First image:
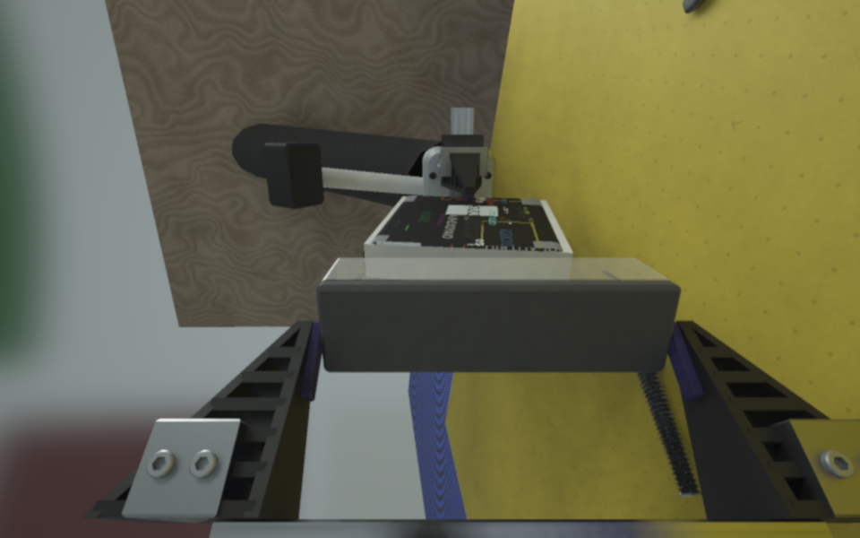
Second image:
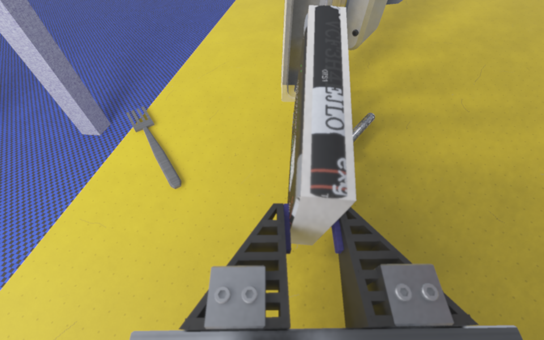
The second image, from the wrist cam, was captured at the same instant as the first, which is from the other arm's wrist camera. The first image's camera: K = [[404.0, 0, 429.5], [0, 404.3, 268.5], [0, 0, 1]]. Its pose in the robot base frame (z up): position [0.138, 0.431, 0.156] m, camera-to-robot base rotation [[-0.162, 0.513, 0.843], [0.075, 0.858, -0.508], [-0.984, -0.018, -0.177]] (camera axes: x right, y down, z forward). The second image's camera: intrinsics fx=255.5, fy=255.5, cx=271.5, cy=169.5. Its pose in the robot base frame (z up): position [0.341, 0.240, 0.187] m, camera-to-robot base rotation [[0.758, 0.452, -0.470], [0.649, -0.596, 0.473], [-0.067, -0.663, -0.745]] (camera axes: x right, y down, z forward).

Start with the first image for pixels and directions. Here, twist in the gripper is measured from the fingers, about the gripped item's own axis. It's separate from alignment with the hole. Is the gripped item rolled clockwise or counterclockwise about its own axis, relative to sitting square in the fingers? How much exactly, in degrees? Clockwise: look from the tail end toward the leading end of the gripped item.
0 degrees
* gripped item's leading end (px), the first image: [463, 265]
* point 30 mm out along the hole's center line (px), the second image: [307, 78]
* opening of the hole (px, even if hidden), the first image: [484, 295]
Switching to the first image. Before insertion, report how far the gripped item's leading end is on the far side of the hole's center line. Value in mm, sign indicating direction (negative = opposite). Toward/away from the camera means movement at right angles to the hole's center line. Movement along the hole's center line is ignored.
0.9
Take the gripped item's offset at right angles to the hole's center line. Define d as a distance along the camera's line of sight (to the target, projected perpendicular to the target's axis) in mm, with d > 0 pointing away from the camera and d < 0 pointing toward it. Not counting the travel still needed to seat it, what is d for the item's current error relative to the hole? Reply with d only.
0.9
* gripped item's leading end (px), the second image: [312, 80]
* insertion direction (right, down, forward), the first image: [0.00, 0.33, -0.94]
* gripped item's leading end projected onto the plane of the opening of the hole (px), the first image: [472, 302]
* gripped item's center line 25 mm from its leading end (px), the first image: [466, 243]
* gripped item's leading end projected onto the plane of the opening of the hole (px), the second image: [308, 41]
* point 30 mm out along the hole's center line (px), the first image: [474, 265]
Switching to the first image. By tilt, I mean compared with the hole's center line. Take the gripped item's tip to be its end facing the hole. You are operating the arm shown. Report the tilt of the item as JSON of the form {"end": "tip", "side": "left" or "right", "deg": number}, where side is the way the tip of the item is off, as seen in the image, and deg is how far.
{"end": "tip", "side": "left", "deg": 9}
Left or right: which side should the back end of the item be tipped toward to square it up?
Left
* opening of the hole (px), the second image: [304, 47]
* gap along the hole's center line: 36.0 mm
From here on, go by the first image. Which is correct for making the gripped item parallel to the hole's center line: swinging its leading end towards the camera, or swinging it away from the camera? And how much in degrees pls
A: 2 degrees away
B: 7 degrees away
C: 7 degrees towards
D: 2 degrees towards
D
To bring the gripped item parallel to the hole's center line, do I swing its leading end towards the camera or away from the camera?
towards
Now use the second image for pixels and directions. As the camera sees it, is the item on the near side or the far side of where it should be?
the near side
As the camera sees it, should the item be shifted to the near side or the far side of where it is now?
the far side
